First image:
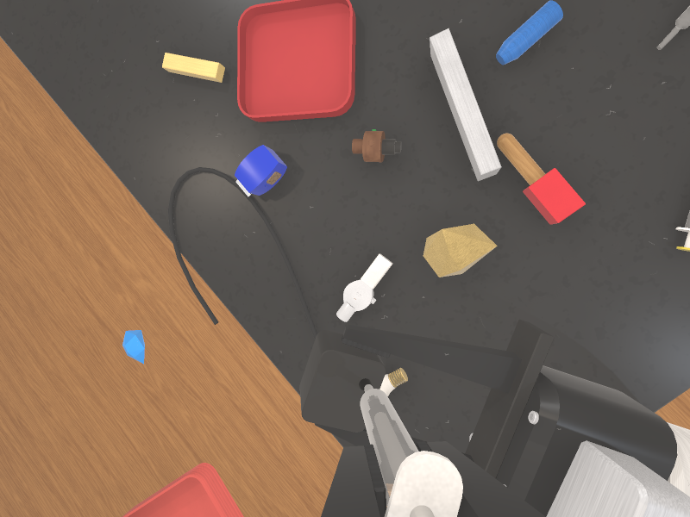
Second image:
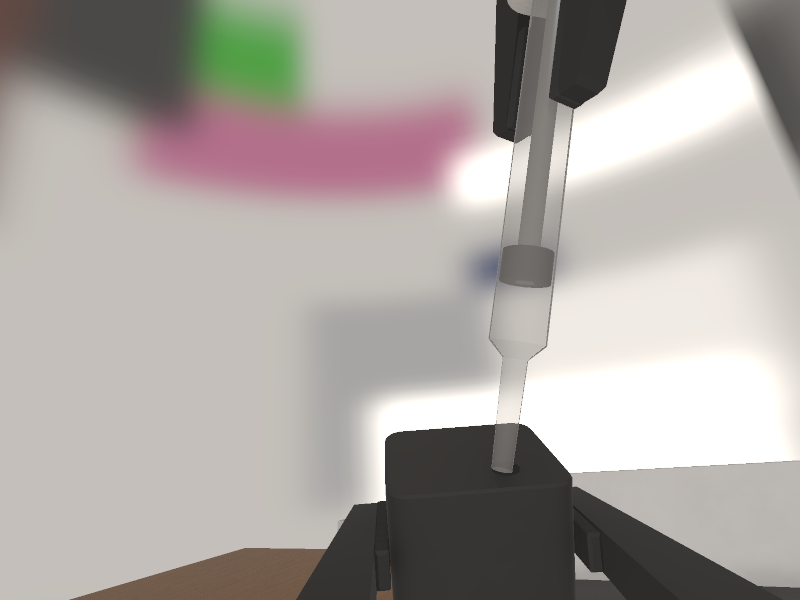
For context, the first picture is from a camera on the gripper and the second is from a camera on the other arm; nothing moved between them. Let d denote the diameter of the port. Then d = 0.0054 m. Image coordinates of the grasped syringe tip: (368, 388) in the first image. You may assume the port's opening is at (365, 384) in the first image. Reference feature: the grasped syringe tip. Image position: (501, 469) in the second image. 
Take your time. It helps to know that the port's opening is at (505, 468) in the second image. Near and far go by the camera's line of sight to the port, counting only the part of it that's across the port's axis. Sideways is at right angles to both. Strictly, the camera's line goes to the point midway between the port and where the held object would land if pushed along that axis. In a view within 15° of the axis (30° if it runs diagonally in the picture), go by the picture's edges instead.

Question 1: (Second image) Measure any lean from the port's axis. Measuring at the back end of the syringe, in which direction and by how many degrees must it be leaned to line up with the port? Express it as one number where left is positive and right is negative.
+9.6°
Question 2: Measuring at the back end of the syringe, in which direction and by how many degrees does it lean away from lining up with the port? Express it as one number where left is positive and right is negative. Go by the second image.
-9.6°
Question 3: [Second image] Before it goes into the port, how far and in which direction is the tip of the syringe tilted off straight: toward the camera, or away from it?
13.9° toward the camera
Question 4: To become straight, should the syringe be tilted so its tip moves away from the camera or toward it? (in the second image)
It should be tilted so its tip moves away from the camera.
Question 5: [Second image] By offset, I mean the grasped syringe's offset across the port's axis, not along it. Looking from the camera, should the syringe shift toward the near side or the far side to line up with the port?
Far side
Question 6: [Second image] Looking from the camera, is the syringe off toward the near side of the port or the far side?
Near side
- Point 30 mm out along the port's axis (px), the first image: (382, 427)
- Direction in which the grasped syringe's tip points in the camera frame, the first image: [-0.03, 0.11, 0.99]
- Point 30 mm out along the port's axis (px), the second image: (498, 305)
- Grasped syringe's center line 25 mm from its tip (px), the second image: (518, 331)
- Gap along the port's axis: 1 mm
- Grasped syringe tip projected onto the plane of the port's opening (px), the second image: (501, 473)
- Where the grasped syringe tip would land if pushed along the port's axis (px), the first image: (368, 387)
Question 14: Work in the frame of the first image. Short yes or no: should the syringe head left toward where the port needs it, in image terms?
Yes
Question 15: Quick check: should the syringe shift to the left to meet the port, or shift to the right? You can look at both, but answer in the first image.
It should shift to the left.
